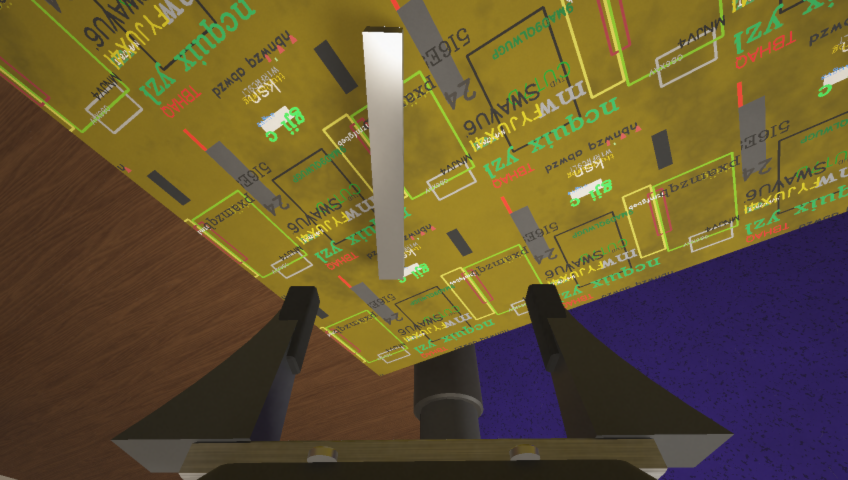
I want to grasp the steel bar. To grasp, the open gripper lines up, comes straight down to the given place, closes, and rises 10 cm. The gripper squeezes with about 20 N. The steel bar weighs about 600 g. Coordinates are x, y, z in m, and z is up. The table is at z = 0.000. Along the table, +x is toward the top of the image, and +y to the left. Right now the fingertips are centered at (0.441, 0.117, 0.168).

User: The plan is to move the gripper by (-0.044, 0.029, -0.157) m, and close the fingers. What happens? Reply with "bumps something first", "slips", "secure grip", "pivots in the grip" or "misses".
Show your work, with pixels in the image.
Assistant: Open fingertips: (336, 173) and (423, 172)
Their height above the table: 0.012 m
Way in: clear.
The fingers overlap it by 0.008 m from their tips.
Width at the pads: 0.020 m
Once gripped, the pads press on it head-on.
Weight: about 600 g
Center of mass: (388, 177), 0.005 m horizontally from the middle of where it's gripped
The pads can hold that.
Answer: secure grip

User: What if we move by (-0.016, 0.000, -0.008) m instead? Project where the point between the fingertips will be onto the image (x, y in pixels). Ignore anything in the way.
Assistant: (422, 307)

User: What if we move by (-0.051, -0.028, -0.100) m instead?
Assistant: (468, 227)

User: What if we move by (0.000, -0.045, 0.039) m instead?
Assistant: (631, 427)

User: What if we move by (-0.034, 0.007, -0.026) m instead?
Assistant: (404, 303)
